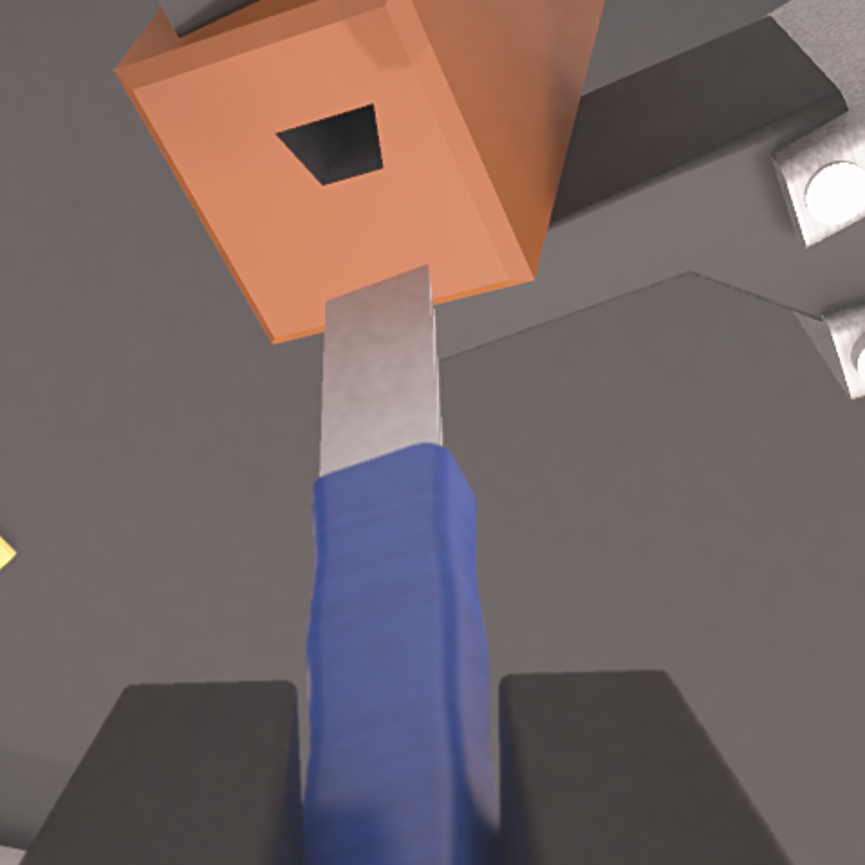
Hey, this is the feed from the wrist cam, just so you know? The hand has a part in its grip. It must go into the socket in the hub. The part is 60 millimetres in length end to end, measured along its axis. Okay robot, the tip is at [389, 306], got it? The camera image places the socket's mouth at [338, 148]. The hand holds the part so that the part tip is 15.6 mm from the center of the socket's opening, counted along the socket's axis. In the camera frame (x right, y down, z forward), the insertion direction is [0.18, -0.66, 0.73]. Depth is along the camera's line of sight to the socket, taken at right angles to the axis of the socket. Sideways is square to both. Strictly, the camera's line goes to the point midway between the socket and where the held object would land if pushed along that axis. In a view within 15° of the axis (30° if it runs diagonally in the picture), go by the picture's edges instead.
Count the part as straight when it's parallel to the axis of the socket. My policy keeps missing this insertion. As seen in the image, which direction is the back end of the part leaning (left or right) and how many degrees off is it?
Right, 12 degrees
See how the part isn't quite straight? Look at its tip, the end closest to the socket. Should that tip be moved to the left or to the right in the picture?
Right
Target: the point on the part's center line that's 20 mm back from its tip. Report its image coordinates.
[395, 559]
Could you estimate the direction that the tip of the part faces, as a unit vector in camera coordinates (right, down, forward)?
[-0.04, -0.67, 0.74]
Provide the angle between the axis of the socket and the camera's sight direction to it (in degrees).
33
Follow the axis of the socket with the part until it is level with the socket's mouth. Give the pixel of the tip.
[441, 164]
